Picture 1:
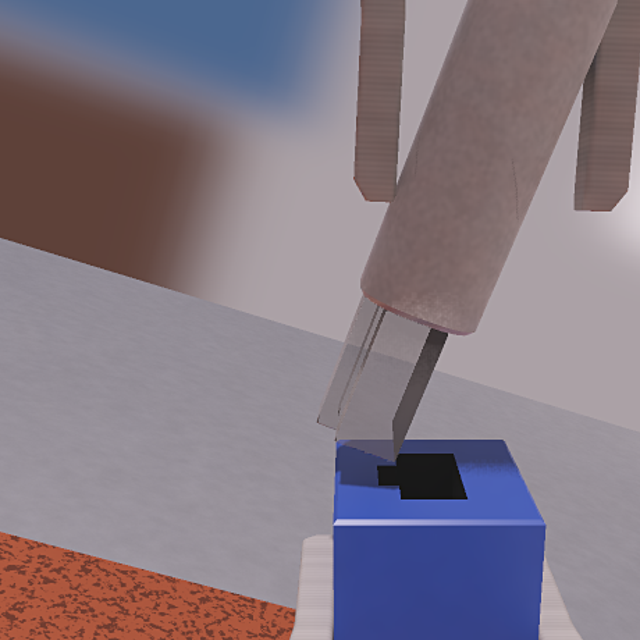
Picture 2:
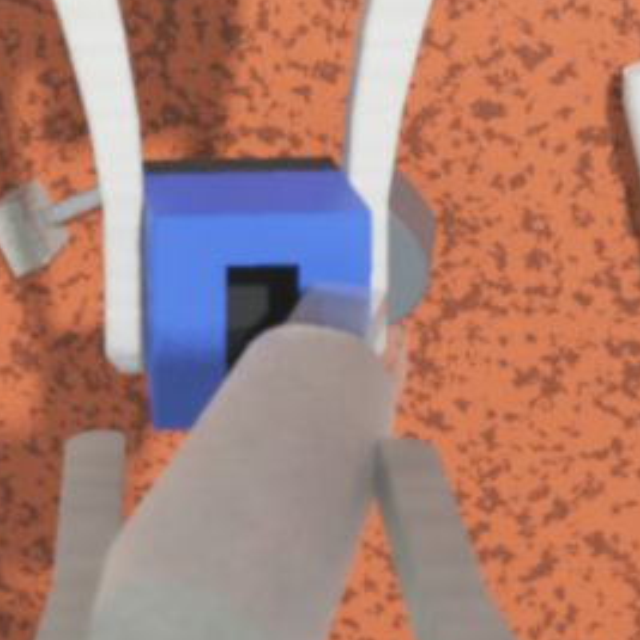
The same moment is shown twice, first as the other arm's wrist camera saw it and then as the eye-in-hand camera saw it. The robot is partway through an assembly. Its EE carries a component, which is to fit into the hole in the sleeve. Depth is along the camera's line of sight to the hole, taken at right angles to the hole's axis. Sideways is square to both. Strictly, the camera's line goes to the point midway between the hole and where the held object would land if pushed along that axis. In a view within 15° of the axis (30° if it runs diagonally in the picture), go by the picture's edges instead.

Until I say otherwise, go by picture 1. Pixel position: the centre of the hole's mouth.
[429, 475]

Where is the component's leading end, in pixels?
[364, 432]

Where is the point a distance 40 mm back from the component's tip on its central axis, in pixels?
[510, 73]

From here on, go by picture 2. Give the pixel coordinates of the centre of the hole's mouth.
[262, 324]

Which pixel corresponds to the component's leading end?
[347, 344]

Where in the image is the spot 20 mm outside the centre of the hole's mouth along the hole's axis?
[294, 411]

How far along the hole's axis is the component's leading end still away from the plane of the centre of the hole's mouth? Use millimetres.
4.9 mm

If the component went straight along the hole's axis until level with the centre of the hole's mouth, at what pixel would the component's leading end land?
[337, 325]

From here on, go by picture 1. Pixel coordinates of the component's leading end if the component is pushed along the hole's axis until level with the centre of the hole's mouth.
[364, 474]

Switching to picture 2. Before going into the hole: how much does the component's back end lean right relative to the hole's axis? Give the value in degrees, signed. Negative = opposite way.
-19

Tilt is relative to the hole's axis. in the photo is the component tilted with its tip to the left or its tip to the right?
right

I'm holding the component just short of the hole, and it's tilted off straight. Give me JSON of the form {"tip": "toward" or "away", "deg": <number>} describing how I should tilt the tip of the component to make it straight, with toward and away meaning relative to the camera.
{"tip": "toward", "deg": 9}

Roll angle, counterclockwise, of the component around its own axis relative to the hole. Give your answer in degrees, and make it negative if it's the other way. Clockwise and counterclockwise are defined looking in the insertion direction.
-2

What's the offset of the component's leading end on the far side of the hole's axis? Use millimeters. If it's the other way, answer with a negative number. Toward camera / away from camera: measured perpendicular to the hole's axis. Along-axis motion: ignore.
3.0

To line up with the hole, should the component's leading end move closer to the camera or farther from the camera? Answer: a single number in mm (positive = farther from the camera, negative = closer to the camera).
-3.0
